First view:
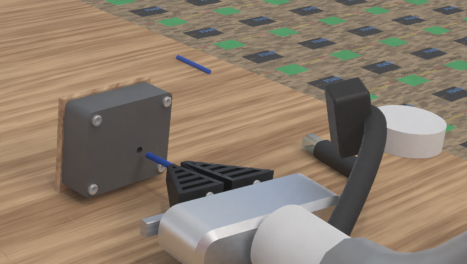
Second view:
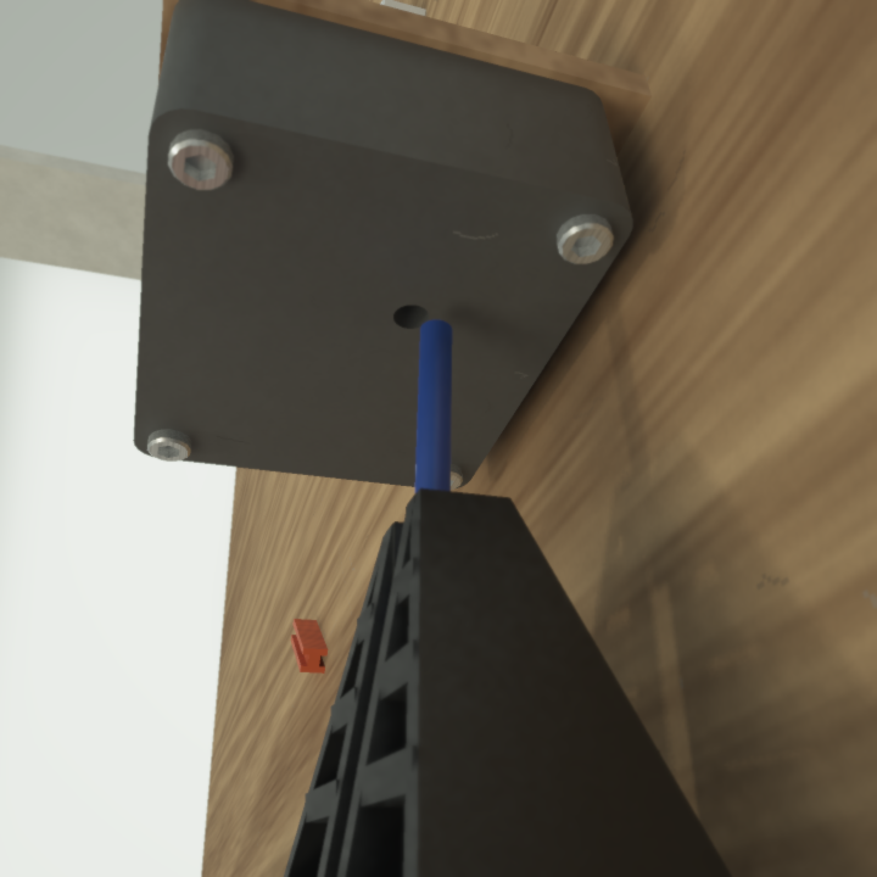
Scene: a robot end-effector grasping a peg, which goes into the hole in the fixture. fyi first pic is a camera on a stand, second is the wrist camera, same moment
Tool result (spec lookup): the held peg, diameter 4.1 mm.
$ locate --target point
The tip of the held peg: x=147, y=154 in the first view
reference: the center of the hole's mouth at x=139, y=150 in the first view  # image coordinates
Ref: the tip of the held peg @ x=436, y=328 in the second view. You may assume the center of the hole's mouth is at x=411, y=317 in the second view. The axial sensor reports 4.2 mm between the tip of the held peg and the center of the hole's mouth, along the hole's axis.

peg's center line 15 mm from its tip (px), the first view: x=163, y=162
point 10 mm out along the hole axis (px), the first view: x=150, y=156
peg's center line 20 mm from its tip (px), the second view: x=433, y=464
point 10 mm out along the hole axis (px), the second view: x=414, y=376
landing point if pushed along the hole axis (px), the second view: x=434, y=303
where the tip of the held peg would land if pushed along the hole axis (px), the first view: x=143, y=152
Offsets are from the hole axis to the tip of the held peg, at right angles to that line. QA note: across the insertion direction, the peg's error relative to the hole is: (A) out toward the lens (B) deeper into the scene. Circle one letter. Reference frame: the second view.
A
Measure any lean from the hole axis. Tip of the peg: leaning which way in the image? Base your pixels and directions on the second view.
Right
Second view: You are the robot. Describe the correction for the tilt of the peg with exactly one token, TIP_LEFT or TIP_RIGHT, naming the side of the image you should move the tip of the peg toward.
TIP_LEFT
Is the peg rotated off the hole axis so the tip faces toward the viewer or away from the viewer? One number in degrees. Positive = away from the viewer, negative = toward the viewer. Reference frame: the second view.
-2
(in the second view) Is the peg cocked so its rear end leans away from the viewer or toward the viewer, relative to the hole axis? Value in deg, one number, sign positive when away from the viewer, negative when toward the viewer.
2
